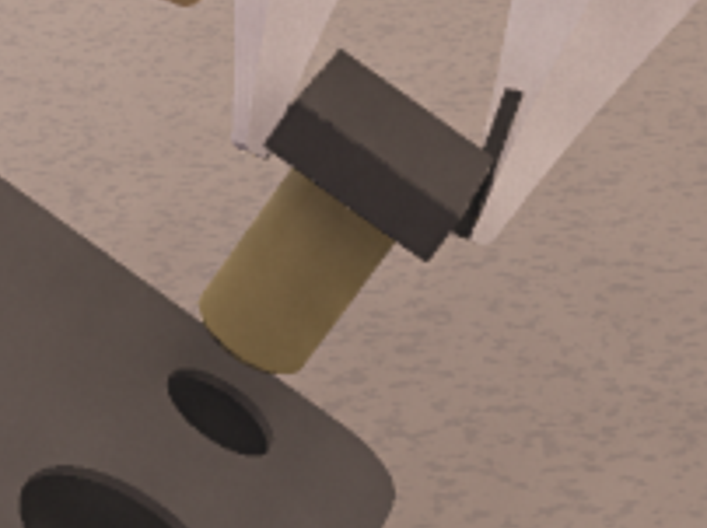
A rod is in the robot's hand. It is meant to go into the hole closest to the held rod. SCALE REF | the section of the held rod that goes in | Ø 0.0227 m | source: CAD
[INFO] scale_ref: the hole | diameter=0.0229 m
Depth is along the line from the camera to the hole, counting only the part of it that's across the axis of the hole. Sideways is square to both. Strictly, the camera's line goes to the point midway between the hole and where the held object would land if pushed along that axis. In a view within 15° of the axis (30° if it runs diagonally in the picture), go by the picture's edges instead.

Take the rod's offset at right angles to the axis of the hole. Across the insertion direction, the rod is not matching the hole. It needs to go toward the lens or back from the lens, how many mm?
Toward the lens, 6 mm.
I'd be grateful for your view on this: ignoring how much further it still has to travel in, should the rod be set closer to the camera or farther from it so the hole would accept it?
closer
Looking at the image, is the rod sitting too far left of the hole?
Yes
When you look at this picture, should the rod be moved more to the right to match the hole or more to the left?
right
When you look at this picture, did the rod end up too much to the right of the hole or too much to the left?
left
